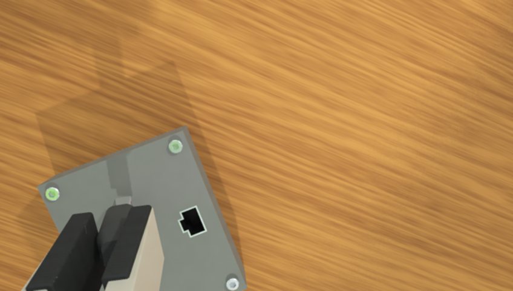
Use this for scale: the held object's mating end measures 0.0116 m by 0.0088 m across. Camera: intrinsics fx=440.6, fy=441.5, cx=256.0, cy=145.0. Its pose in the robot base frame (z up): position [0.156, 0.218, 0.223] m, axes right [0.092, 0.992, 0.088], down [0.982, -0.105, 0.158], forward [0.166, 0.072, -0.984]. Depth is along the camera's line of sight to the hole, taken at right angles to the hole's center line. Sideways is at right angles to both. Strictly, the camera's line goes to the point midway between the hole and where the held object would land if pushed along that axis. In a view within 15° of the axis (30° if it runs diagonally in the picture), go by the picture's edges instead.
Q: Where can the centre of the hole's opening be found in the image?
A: (193, 221)
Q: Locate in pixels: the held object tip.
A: (125, 209)
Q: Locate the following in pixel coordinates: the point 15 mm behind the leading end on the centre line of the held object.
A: (122, 221)
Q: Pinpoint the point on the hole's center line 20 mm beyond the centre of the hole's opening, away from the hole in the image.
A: (190, 237)
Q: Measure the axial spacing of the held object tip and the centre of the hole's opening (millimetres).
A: 7.3
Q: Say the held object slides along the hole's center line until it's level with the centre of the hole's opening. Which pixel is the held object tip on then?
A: (128, 204)
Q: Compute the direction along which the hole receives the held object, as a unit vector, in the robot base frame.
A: [0.00, 0.00, -1.00]
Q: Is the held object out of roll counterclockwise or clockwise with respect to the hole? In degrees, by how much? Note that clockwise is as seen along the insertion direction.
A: 14 deg clockwise
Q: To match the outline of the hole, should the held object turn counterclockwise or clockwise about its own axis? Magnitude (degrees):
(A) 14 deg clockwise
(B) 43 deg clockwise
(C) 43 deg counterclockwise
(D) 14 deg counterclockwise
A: D
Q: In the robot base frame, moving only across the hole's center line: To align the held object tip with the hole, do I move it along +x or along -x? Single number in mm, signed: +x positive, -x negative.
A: 11.6
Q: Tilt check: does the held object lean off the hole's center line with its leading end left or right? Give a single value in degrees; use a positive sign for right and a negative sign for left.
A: -7
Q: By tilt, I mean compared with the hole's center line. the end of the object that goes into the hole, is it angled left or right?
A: left
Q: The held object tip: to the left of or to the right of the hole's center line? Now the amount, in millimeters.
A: 30.5 mm left
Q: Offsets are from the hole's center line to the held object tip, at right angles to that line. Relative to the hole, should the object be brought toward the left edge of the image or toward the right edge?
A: It should be brought toward the right edge.
